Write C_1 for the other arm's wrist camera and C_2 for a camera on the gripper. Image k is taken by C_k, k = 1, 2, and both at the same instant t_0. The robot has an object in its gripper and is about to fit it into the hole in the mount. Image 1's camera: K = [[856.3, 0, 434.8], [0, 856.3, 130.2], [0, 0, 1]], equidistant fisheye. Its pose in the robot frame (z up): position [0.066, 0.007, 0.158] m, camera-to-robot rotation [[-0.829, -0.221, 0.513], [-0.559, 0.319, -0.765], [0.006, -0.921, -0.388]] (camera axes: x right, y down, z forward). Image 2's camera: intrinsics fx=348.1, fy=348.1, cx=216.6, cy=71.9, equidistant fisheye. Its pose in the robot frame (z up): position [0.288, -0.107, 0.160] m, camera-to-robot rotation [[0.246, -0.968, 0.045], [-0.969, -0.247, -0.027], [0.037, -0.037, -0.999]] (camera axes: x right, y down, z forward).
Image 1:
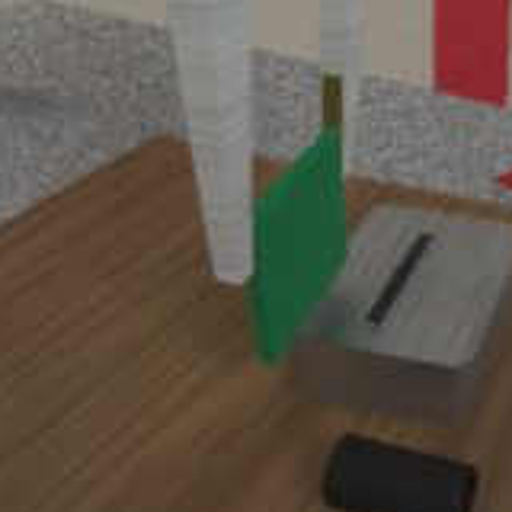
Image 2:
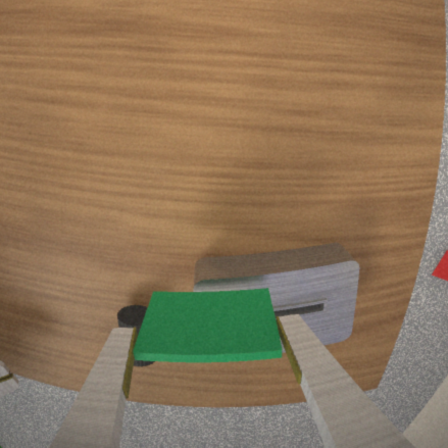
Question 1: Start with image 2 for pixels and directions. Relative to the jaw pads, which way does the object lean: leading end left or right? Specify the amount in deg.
Right, 6 degrees

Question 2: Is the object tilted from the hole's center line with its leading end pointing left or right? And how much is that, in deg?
Right, 3 degrees

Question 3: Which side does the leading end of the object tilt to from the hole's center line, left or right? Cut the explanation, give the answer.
Right

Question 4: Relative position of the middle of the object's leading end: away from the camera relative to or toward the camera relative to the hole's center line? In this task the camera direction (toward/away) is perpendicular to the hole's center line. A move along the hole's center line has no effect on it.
Toward

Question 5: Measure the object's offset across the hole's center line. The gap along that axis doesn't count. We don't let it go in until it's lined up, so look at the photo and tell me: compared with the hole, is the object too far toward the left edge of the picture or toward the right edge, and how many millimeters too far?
Toward the left edge, 25 mm

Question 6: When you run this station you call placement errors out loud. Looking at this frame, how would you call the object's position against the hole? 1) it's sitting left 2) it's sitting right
1

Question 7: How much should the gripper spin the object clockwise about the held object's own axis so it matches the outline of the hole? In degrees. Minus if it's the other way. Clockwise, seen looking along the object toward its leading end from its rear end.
0
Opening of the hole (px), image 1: (401, 274)
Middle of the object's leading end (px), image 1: (307, 306)
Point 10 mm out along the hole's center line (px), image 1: (401, 245)
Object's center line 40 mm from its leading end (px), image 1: (293, 177)
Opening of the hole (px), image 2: (271, 315)
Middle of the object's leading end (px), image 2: (210, 295)
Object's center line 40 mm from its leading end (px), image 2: (207, 355)
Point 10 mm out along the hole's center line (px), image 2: (275, 327)
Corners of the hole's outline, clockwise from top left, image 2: (217, 316), (324, 302), (323, 310), (217, 324)
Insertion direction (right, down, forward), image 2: [-0.04, 0.04, 1.00]
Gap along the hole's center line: 3 mm
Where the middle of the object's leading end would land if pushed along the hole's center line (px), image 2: (210, 291)
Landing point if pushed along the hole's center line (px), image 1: (308, 315)
